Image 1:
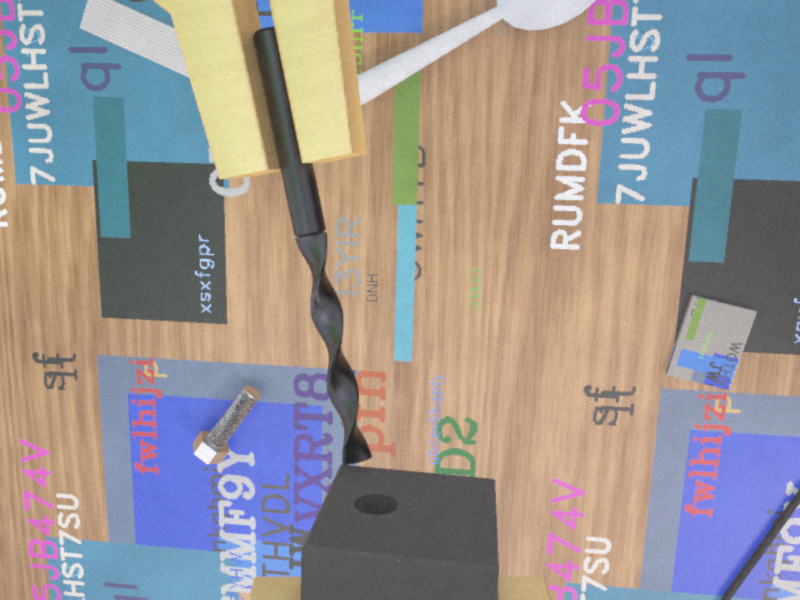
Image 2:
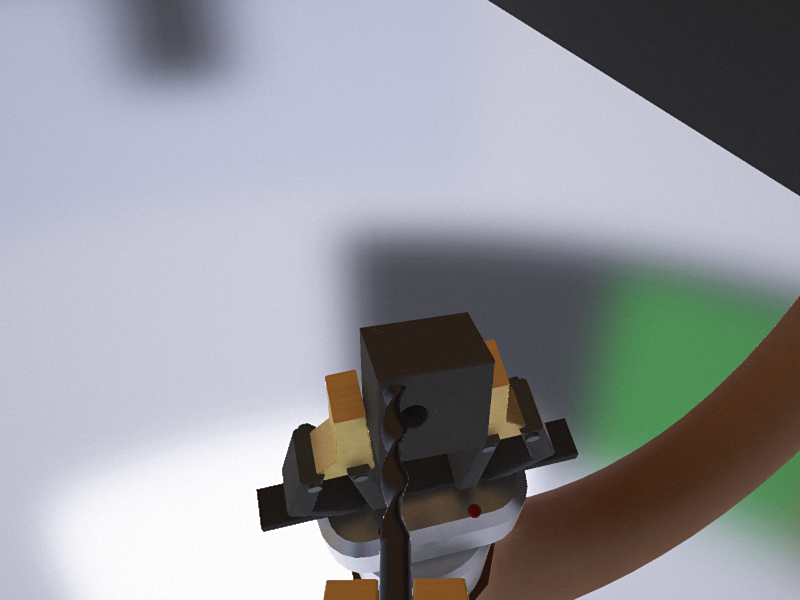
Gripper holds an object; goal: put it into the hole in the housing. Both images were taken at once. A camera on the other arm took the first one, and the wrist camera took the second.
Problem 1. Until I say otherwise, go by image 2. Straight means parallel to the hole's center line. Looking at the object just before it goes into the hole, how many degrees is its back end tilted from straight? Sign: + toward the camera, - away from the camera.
+4°

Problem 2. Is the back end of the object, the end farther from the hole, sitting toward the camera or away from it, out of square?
Toward the camera

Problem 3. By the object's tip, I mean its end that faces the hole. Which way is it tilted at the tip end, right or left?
right

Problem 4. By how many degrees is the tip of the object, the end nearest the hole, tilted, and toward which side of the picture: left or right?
13° to the right

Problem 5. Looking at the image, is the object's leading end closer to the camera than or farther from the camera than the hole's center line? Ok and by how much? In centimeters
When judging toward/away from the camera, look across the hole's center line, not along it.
closer, 1.34 cm

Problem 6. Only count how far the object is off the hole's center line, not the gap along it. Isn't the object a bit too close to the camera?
Yes

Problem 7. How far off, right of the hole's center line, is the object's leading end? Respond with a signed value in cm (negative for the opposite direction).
-0.23

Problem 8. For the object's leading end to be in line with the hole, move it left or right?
right
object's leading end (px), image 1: [357, 460]
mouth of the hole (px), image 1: [376, 502]
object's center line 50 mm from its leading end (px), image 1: [304, 206]
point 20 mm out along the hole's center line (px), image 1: [381, 395]
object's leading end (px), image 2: [394, 389]
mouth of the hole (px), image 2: [414, 417]
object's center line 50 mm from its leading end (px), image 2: [395, 567]
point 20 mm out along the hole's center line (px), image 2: [435, 474]
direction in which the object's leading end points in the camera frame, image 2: [-0.01, -0.55, 0.83]
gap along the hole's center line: 0.19 cm
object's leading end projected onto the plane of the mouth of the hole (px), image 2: [392, 384]
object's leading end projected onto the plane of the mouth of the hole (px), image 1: [357, 469]
